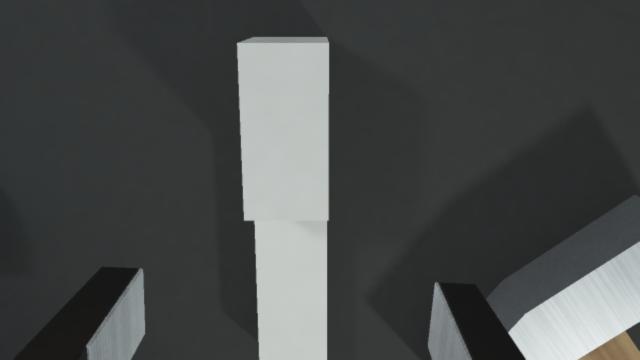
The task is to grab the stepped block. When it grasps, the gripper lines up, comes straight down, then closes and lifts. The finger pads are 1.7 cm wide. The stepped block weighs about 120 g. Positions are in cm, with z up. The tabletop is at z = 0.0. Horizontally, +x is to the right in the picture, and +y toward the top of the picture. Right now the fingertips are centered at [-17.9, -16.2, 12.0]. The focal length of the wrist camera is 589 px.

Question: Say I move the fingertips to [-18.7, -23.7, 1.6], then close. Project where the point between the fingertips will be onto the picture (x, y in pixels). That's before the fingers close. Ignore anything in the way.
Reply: [284, 348]

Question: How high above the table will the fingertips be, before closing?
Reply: 1.6 cm

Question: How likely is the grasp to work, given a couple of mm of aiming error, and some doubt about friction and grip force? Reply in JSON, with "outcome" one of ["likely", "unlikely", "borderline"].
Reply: {"outcome": "borderline"}

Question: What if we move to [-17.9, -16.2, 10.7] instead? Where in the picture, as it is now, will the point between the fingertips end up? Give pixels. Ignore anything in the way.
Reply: [290, 283]

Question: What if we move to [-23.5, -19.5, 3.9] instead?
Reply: [155, 285]

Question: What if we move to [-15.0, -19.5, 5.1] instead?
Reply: [379, 298]

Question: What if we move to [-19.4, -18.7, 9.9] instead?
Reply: [241, 351]
